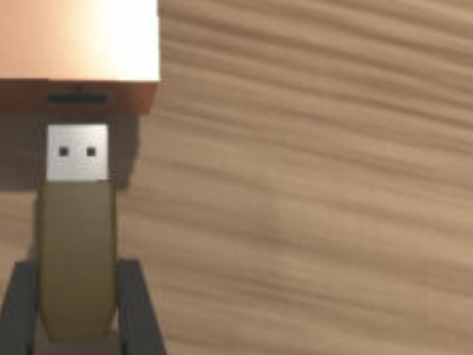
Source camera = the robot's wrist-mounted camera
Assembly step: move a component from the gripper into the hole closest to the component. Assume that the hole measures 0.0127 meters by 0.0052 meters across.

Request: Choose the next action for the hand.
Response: It's lined up and straight, so push it straight in.
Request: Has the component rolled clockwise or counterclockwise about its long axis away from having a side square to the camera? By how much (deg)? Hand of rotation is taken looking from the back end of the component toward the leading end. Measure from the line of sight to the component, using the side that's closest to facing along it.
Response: 0 deg
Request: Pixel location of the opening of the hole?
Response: [77, 98]
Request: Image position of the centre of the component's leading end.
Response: [77, 127]
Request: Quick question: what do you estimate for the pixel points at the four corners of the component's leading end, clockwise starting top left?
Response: [47, 124], [107, 124], [106, 131], [48, 131]
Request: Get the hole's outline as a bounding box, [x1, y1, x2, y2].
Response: [45, 93, 108, 103]
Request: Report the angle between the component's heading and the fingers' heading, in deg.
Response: 32
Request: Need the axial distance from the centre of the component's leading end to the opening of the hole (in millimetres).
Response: 6.4
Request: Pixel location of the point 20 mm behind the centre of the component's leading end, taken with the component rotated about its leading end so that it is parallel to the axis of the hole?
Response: [77, 225]
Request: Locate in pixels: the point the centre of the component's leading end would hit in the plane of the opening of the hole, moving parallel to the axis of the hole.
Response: [77, 98]
